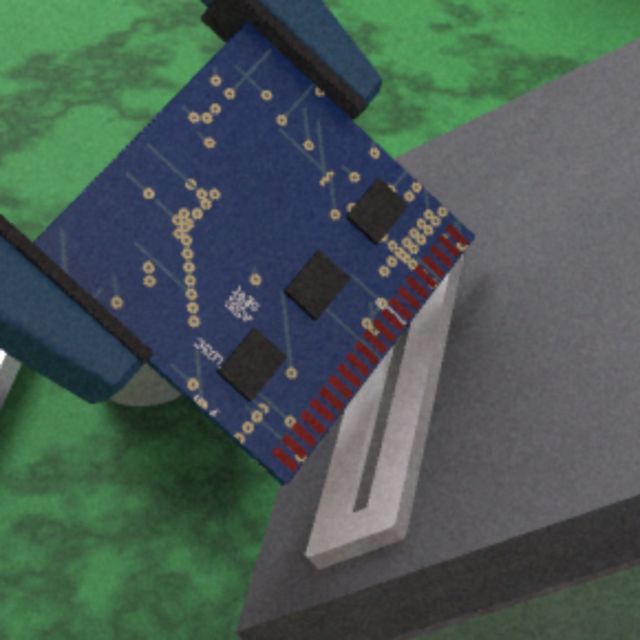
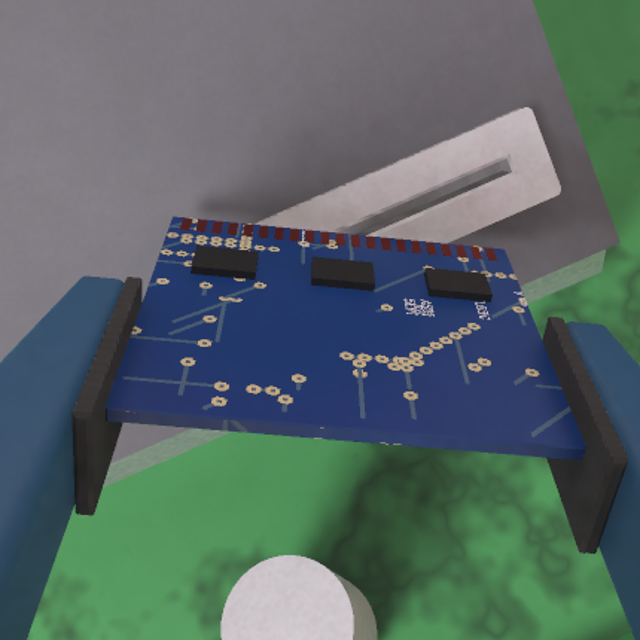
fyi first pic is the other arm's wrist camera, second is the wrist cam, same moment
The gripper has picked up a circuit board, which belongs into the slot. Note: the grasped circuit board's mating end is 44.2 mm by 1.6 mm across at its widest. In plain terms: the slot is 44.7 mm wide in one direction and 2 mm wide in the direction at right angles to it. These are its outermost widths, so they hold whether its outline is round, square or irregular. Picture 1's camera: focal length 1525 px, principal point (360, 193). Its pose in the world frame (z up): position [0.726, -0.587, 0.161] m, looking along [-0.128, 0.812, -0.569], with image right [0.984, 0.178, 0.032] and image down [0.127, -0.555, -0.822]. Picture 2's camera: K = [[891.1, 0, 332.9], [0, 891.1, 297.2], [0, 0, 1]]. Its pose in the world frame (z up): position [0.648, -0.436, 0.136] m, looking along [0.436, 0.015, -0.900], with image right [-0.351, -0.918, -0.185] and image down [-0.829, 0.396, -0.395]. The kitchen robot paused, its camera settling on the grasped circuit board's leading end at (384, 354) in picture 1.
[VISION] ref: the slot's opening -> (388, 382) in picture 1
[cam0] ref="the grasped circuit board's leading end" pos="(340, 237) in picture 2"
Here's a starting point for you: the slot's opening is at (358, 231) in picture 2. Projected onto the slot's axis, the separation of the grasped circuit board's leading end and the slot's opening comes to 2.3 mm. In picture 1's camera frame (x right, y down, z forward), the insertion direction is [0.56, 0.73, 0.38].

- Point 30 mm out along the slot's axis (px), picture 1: (249, 211)
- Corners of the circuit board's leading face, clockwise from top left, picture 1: (469, 241), (475, 238), (289, 482), (284, 484)
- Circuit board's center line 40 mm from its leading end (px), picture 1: (155, 143)
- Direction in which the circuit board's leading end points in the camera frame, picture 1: [0.73, 0.68, 0.10]
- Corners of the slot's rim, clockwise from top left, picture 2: (204, 289), (507, 158), (513, 172), (211, 303)
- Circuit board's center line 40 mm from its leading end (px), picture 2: (348, 420)
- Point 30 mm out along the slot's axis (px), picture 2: (385, 262)
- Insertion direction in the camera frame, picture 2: [-0.06, -0.18, 0.98]
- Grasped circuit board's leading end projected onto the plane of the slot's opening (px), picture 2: (338, 235)
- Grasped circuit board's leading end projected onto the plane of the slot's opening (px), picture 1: (394, 367)

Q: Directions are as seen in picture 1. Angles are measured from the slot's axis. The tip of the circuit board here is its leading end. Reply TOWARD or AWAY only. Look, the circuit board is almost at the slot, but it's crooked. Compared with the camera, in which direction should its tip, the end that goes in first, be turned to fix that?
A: AWAY

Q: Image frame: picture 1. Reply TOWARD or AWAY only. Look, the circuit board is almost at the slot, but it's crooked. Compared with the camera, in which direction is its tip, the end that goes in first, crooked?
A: TOWARD

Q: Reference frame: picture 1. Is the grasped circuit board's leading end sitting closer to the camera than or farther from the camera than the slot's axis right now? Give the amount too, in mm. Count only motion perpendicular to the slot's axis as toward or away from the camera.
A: Farther, 2.1 mm

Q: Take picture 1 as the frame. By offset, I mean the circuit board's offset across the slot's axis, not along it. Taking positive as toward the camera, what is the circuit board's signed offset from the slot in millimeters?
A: -2.1 mm

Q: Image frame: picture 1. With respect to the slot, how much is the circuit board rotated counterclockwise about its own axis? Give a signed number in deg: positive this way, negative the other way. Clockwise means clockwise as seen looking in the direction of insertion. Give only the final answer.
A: -29

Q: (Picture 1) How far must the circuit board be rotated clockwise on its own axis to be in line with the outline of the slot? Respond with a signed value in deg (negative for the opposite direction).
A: -29

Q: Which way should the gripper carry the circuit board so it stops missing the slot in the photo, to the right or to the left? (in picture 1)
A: It should carry it to the left.

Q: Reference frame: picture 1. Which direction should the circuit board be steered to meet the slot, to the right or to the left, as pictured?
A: It should be steered to the left.

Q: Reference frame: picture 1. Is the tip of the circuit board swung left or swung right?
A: It's swung right.

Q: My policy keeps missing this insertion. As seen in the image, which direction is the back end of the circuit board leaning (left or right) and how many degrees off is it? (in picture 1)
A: Left, 8 degrees
